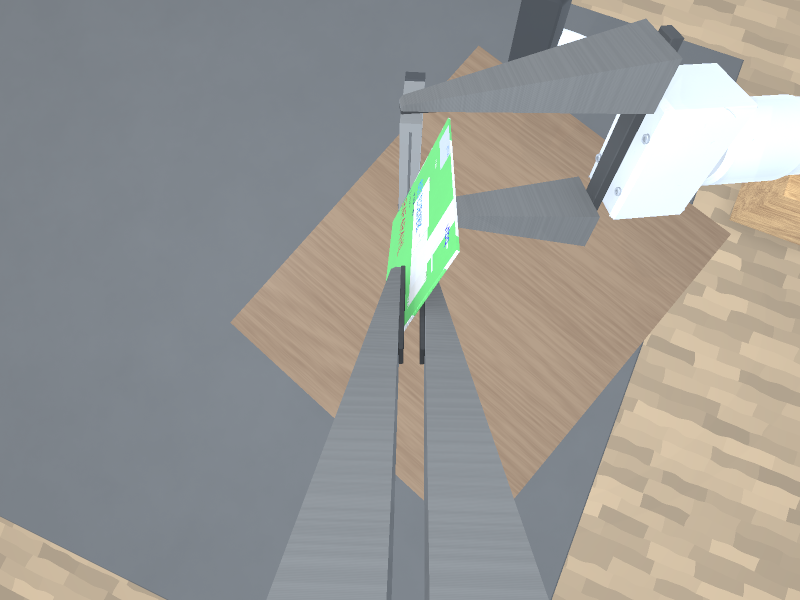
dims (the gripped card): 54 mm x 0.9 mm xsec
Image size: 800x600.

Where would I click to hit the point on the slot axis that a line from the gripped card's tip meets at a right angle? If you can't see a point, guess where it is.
(405, 216)

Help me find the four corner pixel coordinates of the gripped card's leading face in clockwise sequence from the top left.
(446, 120), (448, 121), (395, 220), (393, 219)

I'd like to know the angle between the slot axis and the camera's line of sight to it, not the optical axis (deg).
40°

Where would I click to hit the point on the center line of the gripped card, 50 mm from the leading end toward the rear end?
(415, 244)

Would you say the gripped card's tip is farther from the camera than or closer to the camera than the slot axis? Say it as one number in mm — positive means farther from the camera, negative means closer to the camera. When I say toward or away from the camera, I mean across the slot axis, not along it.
-25.5

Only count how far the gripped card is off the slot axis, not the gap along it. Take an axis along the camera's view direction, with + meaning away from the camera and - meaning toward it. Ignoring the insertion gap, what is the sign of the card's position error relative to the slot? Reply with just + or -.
-

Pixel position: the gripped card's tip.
(418, 174)

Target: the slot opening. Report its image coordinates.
(408, 178)

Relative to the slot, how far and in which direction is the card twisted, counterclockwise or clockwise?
It's twisted 23° clockwise.

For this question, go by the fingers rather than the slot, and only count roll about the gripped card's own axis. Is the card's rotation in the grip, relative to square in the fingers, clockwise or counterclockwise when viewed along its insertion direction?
Clockwise

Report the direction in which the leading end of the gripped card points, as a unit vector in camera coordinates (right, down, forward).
[0.05, -0.69, 0.73]

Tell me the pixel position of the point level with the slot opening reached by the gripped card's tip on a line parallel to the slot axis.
(421, 136)

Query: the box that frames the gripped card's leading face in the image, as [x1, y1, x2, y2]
[393, 120, 448, 220]

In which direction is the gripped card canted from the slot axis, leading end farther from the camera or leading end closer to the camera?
Farther

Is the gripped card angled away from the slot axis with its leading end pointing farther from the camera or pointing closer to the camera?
Farther

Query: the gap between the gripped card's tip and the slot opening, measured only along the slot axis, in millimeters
27.0 mm
